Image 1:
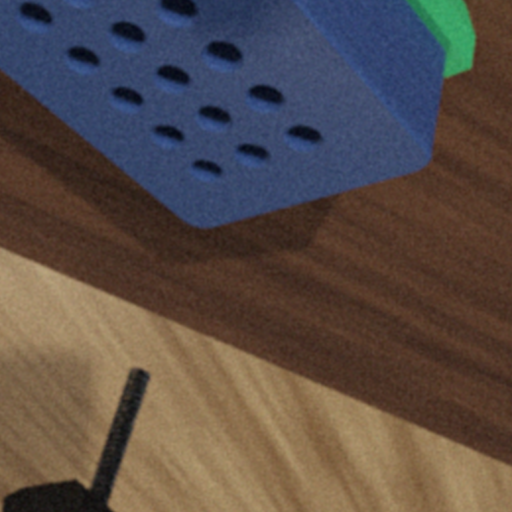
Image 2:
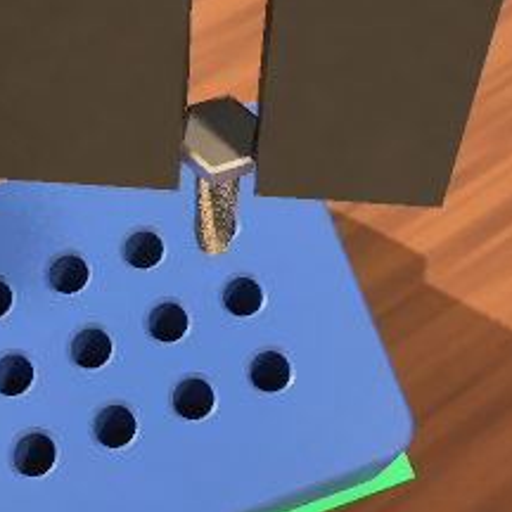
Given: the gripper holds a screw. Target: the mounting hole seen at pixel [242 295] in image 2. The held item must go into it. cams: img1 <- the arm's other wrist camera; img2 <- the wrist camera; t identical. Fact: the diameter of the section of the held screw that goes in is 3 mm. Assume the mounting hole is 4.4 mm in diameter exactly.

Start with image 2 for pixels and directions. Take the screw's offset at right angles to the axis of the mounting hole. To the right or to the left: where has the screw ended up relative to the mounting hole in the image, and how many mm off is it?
To the left, 4 mm
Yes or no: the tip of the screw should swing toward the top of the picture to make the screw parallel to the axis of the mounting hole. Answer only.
no
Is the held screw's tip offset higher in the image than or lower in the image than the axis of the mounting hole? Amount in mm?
5 mm lower
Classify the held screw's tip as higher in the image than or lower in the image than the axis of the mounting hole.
lower
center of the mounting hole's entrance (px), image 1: [252, 155]
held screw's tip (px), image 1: [140, 372]
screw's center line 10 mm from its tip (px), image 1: [115, 446]
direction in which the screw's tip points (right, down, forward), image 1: [0.32, -0.86, 0.39]
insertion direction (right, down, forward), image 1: [0.28, -0.86, 0.42]
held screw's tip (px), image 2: [213, 237]
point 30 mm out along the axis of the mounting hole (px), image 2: [255, 201]
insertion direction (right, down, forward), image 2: [-0.03, 0.43, 0.90]
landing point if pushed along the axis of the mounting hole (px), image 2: [209, 344]
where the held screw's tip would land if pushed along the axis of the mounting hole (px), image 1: [207, 141]
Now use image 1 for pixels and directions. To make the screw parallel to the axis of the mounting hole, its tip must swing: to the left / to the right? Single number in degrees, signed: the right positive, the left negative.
-2
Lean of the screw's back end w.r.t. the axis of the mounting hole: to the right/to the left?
left
